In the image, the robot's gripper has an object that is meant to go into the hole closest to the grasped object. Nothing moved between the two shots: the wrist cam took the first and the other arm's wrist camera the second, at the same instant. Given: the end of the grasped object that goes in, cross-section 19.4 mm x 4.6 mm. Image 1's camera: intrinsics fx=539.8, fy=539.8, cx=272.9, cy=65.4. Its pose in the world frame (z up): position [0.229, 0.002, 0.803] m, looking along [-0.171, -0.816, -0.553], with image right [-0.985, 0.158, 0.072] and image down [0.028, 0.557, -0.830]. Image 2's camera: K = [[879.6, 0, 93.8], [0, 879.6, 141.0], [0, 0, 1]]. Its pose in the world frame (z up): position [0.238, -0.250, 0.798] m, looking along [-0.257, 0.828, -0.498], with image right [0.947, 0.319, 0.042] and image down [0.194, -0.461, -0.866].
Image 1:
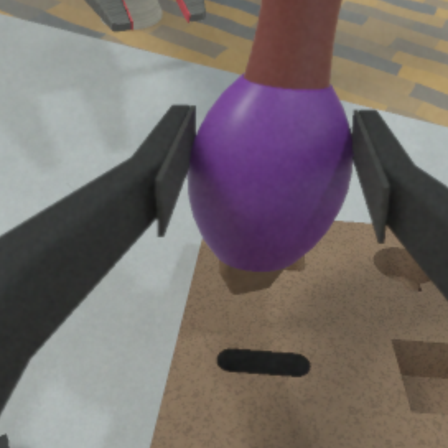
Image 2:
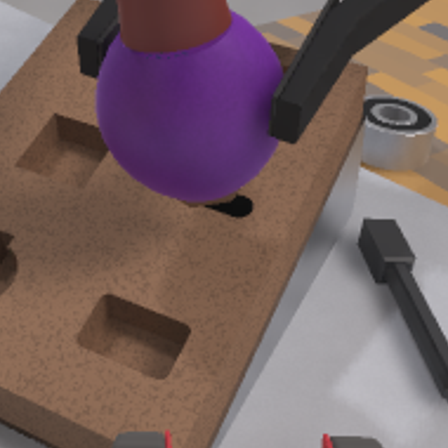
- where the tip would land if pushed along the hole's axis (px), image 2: (211, 231)
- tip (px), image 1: (250, 288)
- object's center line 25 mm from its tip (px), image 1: (267, 194)
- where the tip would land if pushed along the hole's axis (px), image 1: (247, 330)
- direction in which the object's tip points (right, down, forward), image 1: [-0.17, 0.96, 0.21]

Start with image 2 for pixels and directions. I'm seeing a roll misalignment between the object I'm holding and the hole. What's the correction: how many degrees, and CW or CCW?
31.0° CW

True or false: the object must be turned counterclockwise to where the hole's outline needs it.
False
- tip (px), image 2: (210, 200)
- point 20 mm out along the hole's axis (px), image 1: (270, 287)
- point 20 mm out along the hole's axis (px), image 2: (209, 144)
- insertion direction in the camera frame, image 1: [-0.08, 0.97, 0.24]

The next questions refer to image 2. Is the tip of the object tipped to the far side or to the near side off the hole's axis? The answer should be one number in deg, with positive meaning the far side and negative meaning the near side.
-0.5

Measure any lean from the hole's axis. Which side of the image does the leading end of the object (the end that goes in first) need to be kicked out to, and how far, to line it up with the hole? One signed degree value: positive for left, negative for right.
5.3°

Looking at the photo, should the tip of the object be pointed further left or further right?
It should be pointed further left.
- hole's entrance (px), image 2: (211, 197)
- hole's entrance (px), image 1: (263, 362)

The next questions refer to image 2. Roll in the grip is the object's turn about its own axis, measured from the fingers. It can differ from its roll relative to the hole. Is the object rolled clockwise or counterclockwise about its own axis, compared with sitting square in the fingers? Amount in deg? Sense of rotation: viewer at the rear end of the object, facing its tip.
31.2° counterclockwise
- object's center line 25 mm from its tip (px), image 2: (195, 127)

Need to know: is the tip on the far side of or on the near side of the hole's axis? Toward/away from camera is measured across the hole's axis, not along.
near side

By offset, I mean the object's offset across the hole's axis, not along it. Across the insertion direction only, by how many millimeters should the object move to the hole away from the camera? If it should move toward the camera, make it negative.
+10.8 mm

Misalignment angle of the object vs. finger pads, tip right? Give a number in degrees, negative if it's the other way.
8.2
